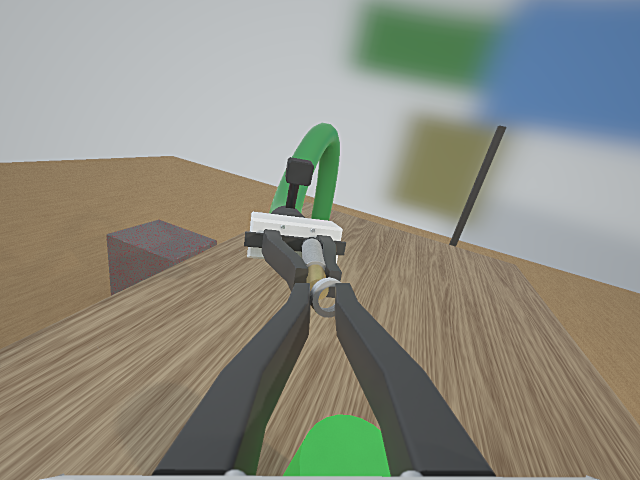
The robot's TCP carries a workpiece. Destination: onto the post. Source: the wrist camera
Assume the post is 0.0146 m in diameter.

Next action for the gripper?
Swing the workpiece's rear end 18° left, pivoting on its leading end. Move the workpiece 5 mm left. Then guide it straight on.
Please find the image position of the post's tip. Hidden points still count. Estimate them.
(317, 289)
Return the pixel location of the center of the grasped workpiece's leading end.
(326, 295)
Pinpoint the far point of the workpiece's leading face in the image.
(329, 312)
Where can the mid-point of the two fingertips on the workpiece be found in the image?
(322, 299)
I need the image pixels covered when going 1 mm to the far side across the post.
1.4
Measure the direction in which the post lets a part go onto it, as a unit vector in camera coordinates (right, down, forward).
[-0.06, -0.22, 0.97]
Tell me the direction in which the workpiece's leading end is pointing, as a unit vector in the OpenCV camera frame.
[-0.37, -0.14, 0.92]
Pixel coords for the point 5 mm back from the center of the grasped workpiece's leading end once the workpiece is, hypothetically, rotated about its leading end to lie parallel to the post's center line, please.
(327, 299)
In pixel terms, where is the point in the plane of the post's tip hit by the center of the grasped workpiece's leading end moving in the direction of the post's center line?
(325, 287)
